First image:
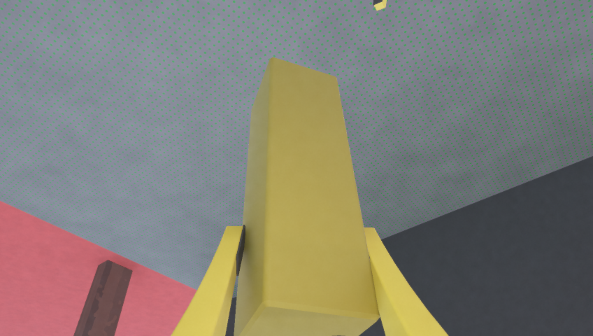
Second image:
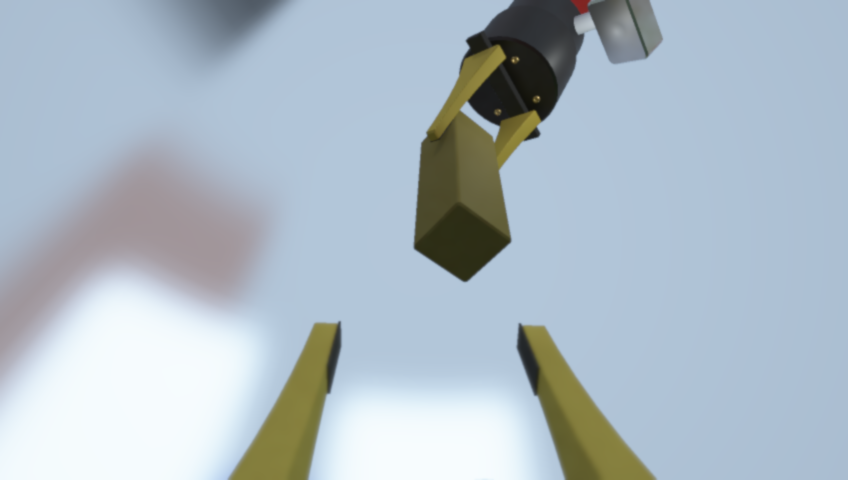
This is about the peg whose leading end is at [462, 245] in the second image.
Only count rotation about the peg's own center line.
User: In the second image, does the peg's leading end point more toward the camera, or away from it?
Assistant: Toward
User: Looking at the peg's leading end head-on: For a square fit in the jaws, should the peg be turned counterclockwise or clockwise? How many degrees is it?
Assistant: 19° clockwise
